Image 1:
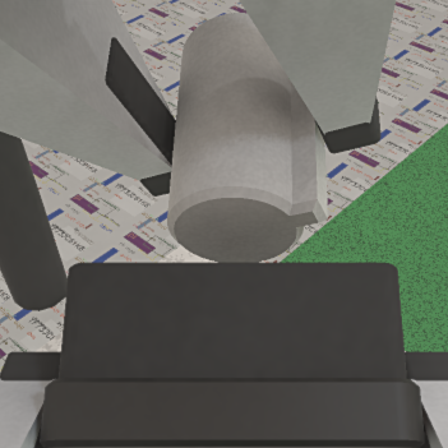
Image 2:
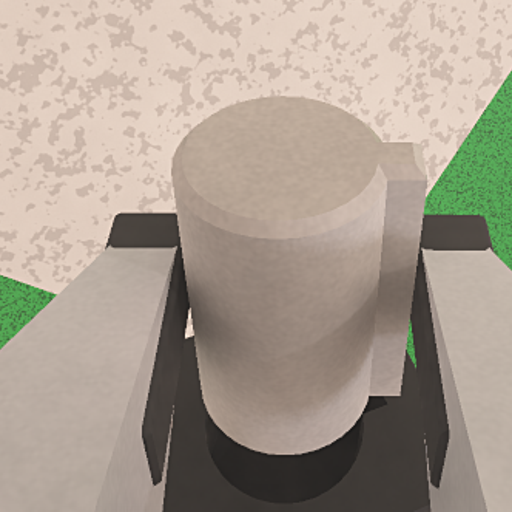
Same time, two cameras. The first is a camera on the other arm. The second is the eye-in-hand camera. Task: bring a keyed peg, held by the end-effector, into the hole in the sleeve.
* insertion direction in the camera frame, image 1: [0.00, 0.95, -0.31]

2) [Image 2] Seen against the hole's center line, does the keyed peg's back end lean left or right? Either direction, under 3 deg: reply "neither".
neither
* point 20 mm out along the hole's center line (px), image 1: (235, 193)

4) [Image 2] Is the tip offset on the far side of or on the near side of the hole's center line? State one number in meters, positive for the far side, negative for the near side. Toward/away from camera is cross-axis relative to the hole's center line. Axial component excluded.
0.000

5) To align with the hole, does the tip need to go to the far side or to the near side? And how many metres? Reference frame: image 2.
0.000 m
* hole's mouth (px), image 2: (284, 420)
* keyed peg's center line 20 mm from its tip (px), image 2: (283, 280)

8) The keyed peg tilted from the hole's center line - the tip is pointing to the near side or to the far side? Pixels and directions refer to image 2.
near side

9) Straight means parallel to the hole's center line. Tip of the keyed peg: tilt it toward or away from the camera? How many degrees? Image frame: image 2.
Away, 7°
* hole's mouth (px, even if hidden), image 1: (234, 305)
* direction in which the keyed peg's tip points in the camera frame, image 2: [0.00, 0.79, 0.61]
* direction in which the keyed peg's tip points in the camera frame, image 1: [-0.02, 0.90, -0.43]
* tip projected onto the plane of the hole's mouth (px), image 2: (285, 422)
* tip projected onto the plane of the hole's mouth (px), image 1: (235, 305)
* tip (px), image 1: (235, 233)
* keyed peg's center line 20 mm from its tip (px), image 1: (238, 138)
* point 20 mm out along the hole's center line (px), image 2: (285, 351)

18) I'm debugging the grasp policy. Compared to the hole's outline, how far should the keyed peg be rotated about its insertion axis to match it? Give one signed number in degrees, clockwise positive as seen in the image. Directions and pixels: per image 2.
-23°
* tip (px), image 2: (286, 381)
